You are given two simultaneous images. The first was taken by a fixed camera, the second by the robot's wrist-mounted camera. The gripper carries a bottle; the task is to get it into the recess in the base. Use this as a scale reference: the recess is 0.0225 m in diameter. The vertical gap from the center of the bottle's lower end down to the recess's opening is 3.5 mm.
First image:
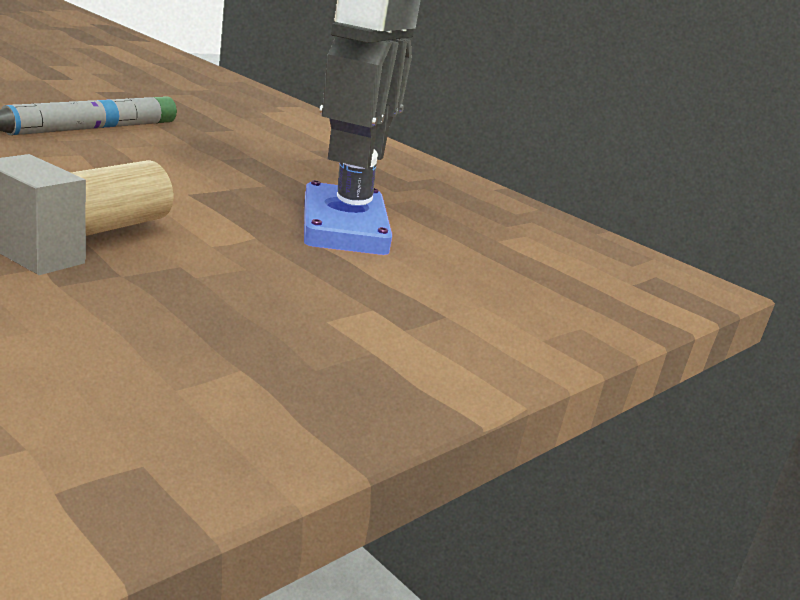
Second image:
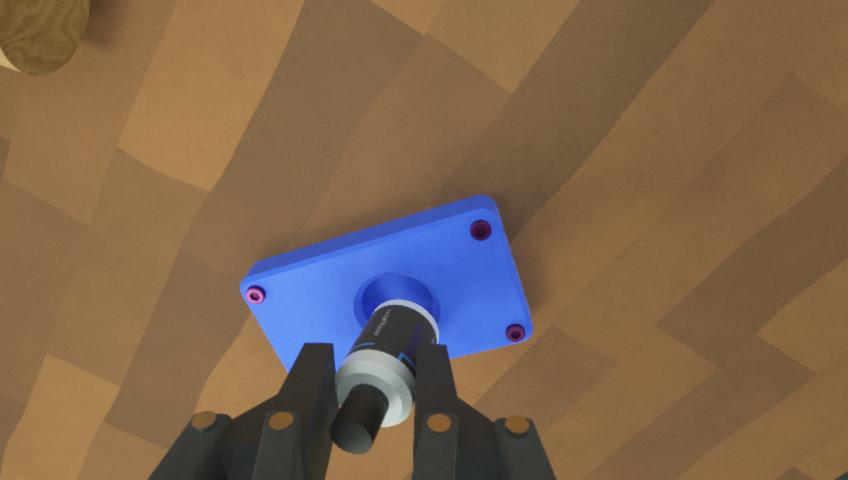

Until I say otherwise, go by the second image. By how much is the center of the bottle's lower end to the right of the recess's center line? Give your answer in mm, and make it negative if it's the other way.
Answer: 3.6
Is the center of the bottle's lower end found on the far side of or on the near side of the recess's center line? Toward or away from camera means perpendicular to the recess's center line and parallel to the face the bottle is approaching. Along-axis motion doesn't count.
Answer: Far side
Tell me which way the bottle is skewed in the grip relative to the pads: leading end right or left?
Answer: Right
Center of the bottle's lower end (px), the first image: [354, 198]
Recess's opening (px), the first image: [347, 204]
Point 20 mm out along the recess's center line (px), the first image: [351, 171]
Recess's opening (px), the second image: [396, 309]
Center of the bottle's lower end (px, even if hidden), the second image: [406, 326]
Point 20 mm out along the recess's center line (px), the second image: [388, 352]
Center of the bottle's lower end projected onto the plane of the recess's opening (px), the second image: [407, 318]
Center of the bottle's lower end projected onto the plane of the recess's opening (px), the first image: [353, 204]
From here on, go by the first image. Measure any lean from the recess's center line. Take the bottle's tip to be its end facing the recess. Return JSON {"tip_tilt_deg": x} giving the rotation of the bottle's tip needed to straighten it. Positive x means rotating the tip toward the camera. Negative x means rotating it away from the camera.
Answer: {"tip_tilt_deg": 11}
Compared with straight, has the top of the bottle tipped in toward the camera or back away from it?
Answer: It has tipped 11 degrees in toward the camera.
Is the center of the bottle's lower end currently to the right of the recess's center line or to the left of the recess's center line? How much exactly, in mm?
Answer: Right, 3.9 mm
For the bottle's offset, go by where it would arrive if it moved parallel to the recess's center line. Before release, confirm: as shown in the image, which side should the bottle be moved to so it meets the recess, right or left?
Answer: Left
